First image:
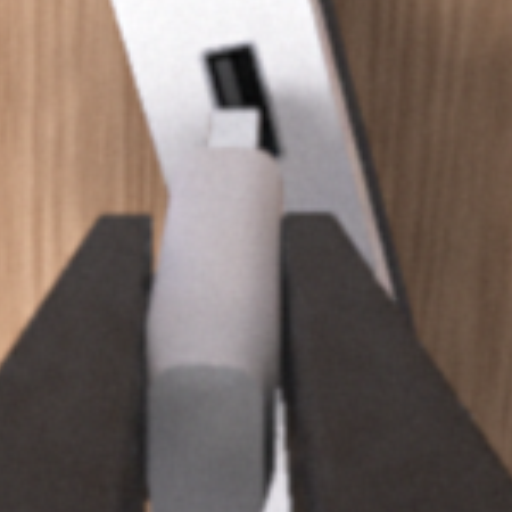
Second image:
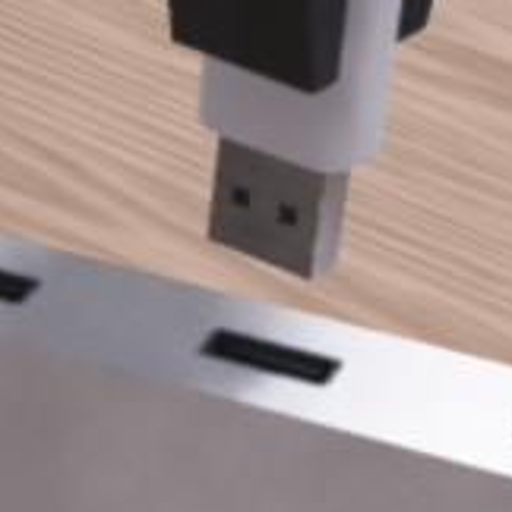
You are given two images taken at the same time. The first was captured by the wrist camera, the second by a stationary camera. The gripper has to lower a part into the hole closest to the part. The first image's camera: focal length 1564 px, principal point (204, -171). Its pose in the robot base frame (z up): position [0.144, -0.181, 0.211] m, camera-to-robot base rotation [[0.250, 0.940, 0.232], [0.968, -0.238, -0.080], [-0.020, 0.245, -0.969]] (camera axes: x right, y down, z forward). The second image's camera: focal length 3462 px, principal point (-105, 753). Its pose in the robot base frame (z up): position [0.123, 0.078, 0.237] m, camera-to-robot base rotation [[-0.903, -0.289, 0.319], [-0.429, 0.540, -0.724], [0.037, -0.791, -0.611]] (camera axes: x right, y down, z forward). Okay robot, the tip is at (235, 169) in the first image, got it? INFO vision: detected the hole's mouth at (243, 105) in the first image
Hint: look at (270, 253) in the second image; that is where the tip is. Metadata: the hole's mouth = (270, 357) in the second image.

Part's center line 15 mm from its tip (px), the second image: (290, 106)
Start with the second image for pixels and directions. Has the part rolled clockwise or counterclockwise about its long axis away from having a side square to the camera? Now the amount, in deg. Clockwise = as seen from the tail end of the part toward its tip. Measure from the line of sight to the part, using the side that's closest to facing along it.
Clockwise, 31°
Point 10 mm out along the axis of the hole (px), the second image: (281, 265)
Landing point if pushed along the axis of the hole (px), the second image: (259, 348)
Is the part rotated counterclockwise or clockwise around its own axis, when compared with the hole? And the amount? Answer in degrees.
Clockwise, 14°
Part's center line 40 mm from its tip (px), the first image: (207, 443)
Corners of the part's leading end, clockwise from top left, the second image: (204, 240), (232, 225), (337, 267), (310, 282)
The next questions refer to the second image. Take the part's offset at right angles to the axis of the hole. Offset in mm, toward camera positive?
-2 mm
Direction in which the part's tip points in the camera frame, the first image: [0.07, -0.26, 0.96]
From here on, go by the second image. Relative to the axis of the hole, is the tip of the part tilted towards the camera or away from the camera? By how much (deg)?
Towards, 3°
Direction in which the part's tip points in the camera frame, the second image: [-0.06, 0.82, 0.57]
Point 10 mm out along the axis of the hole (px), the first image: (243, 150)
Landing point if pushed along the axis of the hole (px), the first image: (235, 121)
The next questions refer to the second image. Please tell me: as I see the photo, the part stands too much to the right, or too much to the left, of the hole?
Too much to the left
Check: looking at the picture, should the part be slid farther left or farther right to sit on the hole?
Farther right
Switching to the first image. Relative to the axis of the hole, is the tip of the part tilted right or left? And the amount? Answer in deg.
Right, 3°
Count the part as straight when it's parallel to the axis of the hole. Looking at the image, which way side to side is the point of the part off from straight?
Right
